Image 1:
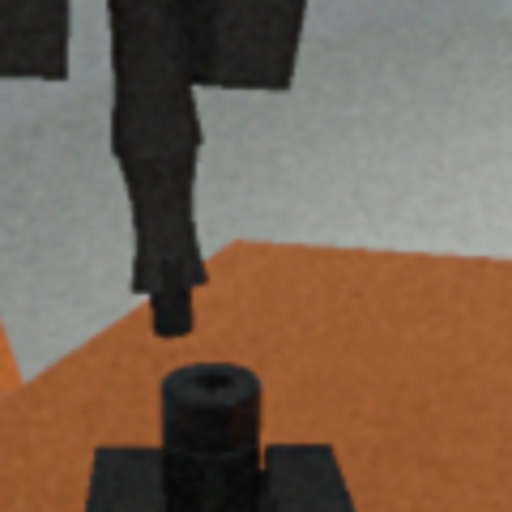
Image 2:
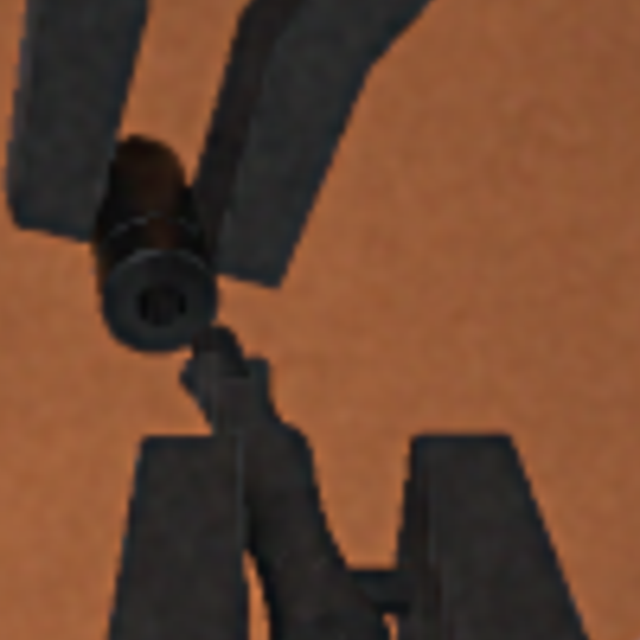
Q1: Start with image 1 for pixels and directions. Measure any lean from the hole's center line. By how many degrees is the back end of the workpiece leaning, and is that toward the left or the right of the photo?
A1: 3.9°, toward the left.
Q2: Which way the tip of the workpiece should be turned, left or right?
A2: It should be turned to the left.
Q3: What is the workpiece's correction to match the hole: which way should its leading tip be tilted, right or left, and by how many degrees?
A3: Left, 3.9 degrees
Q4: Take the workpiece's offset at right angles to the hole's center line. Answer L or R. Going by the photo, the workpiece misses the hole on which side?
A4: L
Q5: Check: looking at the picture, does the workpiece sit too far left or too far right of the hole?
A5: Too far left
